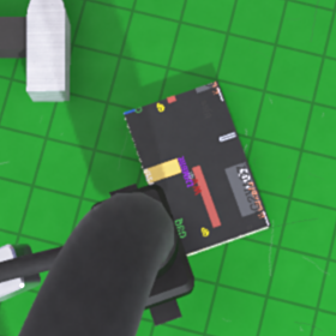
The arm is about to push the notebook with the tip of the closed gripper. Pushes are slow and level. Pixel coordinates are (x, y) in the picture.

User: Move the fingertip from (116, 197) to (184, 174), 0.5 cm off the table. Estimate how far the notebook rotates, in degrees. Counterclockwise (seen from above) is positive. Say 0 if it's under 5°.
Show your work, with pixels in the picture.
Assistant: In the picture, it goes mostly right.
The center of mass is at (196, 169).
The push's line passes through the center of mass.
Pushing right, through the center of mass, slides it with almost no turn.
Answer: 0
